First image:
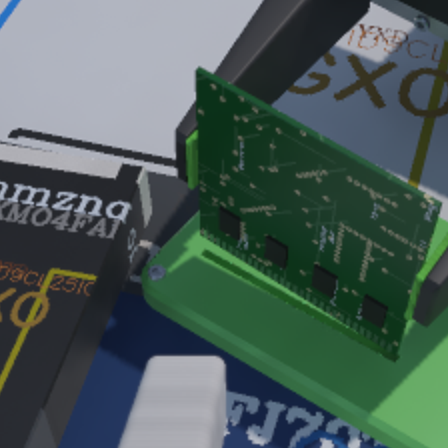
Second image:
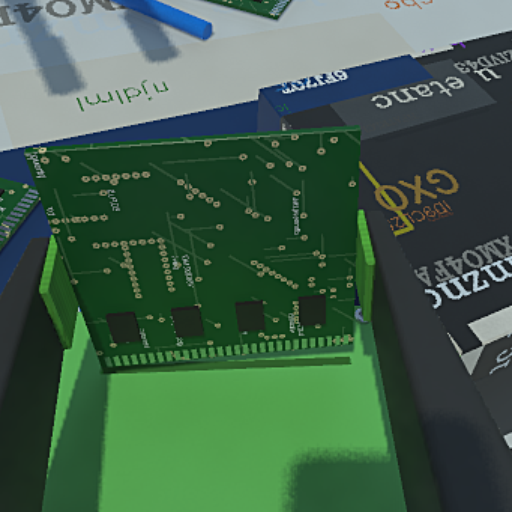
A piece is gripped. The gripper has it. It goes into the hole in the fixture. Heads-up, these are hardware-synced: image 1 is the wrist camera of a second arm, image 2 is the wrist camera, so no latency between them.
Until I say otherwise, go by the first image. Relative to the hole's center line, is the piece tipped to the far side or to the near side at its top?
near side
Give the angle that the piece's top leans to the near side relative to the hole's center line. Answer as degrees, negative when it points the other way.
6
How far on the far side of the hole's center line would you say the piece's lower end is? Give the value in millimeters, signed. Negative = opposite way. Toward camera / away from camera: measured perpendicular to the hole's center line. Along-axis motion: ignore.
0.0
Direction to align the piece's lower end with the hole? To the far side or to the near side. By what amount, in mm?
0.0 mm
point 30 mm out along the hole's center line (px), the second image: (229,287)
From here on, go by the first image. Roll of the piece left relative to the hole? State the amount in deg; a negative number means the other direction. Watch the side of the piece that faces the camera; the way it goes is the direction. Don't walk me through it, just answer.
0
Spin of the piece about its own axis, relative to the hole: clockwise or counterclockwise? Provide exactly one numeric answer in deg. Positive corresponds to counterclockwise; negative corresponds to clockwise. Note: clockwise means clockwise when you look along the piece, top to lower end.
0
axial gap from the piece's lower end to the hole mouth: 4.8 mm
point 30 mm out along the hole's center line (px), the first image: (297,226)
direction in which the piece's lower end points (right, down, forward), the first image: [-0.06, 0.57, 0.82]
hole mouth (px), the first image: (296,303)
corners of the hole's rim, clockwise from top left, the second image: (102,365), (348,356), (350,364), (102,373)
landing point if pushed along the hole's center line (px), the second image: (229,364)
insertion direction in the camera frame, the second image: [-0.11, 0.67, 0.73]
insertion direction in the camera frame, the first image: [-0.02, 0.66, 0.75]
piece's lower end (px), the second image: (229,353)
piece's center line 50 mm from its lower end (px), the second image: (204,193)
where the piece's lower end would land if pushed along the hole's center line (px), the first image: (296,303)
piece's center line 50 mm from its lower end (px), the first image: (309,172)
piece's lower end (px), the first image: (296,291)
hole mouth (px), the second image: (229,364)
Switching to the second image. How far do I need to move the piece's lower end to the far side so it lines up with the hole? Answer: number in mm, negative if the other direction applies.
0.0
